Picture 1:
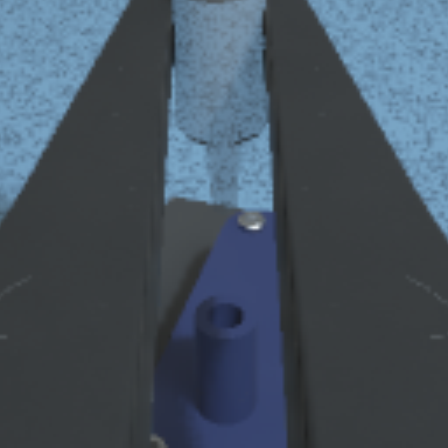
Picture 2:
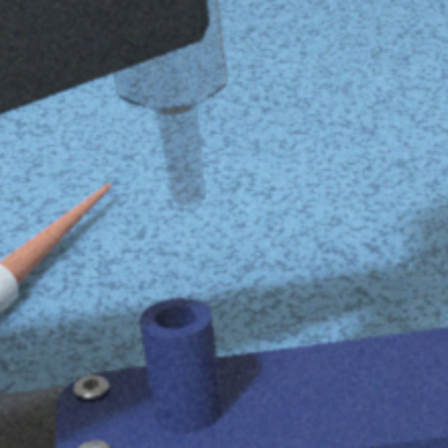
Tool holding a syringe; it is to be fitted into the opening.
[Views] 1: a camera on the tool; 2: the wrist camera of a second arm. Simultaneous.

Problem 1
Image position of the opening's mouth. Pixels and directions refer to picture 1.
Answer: (225, 315)
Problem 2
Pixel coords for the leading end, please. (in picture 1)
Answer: (225, 206)
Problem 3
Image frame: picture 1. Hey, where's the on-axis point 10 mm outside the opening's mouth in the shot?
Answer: (225, 264)
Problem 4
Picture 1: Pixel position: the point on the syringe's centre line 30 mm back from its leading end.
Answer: (219, 42)
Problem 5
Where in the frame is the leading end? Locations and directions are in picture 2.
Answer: (189, 198)
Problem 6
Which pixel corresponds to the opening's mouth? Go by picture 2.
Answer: (175, 317)
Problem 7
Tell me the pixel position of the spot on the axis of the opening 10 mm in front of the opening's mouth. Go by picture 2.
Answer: (167, 257)
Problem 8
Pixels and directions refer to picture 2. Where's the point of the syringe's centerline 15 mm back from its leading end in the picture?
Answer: (173, 93)
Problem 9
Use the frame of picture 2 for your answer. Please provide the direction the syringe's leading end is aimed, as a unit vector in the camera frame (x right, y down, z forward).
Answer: [0.06, 0.79, 0.61]
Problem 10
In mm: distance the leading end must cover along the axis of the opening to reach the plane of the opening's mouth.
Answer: 17.8 mm
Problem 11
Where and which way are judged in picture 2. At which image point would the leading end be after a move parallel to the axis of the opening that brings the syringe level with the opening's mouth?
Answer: (203, 308)
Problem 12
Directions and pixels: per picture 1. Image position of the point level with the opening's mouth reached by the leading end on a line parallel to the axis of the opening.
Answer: (224, 297)
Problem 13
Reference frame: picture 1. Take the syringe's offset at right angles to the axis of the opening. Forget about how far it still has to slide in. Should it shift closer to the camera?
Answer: Yes
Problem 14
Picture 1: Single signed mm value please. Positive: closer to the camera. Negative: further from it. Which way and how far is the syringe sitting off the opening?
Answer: -4.4
